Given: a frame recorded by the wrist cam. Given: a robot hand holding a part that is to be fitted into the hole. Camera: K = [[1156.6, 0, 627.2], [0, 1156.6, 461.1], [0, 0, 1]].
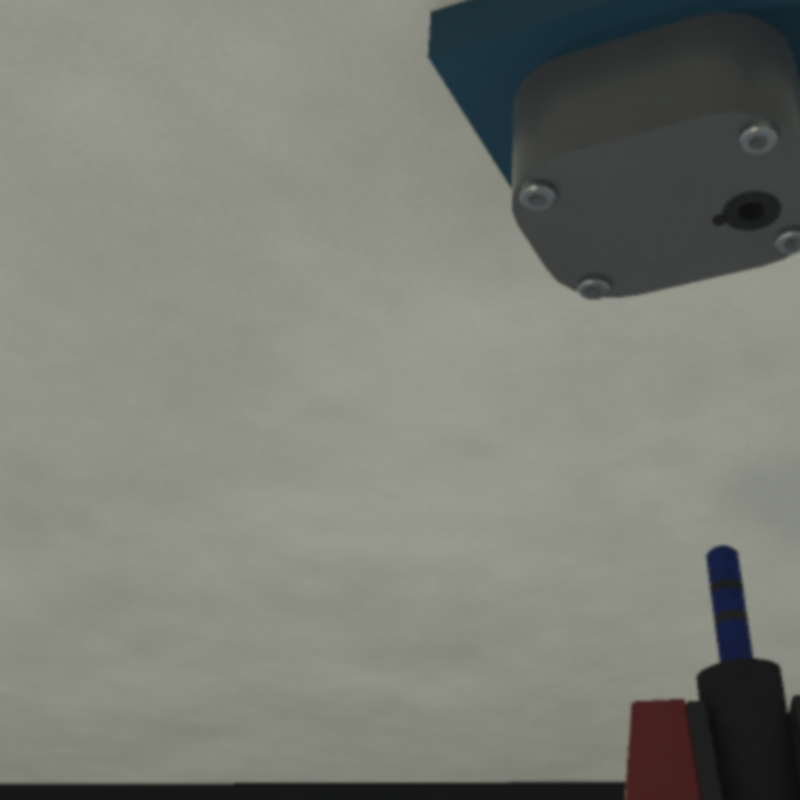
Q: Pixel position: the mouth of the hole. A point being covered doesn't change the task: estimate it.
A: (751, 211)
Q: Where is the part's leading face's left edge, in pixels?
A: (710, 551)
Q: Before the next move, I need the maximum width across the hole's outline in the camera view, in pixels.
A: 28 px
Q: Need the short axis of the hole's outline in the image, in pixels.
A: 18 px
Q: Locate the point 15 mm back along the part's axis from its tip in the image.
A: (739, 683)
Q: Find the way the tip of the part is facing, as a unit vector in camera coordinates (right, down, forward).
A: [-0.08, -0.85, 0.51]
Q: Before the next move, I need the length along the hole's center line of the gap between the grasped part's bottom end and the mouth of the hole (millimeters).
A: 60 mm
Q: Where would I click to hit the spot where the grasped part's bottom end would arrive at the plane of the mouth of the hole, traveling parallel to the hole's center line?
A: (688, 134)
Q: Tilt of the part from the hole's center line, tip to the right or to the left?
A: Left
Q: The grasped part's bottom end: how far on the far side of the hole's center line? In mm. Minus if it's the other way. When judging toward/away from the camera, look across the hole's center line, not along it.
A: -17
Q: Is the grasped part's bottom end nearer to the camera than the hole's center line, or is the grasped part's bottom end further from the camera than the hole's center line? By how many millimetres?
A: Nearer, 17 mm
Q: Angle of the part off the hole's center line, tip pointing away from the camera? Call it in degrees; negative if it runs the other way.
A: 2
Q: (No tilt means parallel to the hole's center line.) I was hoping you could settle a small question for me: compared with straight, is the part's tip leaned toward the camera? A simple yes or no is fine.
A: No
